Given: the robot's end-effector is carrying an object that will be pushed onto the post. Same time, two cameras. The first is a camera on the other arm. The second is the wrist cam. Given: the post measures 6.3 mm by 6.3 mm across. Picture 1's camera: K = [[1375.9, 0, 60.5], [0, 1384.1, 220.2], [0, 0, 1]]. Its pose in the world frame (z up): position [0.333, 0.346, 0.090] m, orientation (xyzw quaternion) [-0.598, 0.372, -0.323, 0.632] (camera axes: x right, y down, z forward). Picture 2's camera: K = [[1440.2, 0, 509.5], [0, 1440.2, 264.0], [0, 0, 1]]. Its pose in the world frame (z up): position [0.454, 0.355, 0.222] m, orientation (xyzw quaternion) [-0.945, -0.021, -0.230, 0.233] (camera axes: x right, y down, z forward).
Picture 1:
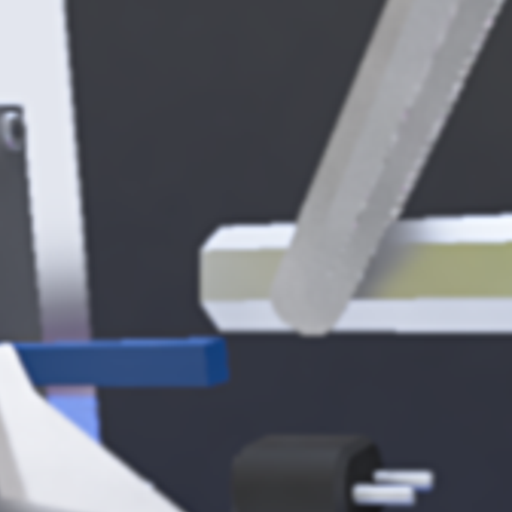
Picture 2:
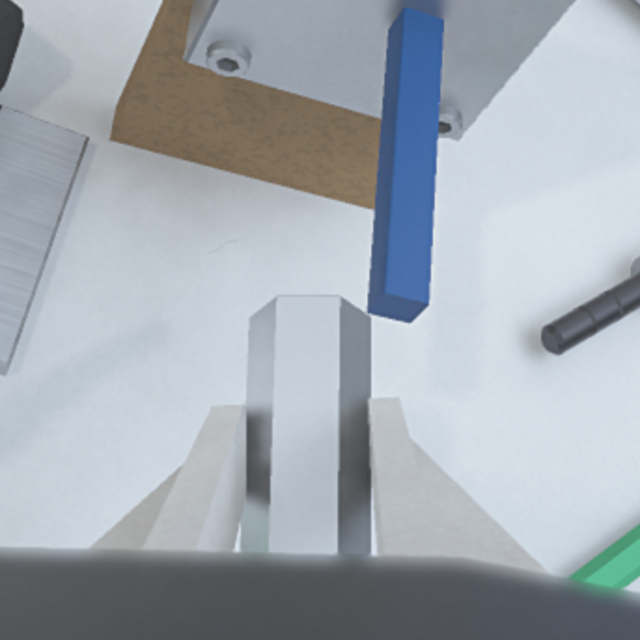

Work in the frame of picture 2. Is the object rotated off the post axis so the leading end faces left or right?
Left
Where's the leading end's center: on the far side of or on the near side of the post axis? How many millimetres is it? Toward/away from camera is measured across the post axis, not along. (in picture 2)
Near side, 17.4 mm
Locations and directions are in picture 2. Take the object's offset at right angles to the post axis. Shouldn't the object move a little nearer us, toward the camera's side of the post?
No
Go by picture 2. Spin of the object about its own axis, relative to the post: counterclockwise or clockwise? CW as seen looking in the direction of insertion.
Counterclockwise
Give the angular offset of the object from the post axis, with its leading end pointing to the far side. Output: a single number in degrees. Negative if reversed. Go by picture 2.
-3.5
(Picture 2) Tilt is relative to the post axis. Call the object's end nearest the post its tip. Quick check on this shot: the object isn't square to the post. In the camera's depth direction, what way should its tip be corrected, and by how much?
Away from the camera, 3.5°
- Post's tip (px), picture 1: (216, 362)
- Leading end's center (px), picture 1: (219, 278)
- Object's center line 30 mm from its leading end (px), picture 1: (439, 274)
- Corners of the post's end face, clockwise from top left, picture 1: (203, 343), (225, 338), (228, 380), (207, 386)
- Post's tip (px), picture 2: (397, 308)
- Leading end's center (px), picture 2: (310, 315)
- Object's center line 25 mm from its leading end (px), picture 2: (306, 532)
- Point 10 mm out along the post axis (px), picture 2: (393, 380)
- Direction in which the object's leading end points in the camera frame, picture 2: [-0.04, -0.90, 0.43]
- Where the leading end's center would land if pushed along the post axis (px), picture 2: (318, 233)
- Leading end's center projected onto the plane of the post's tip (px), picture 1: (153, 282)
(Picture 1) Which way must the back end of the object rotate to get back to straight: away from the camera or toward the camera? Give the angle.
Toward the camera, 4.9°
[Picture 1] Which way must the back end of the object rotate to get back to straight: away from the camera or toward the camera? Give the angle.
Toward the camera, 4.9°
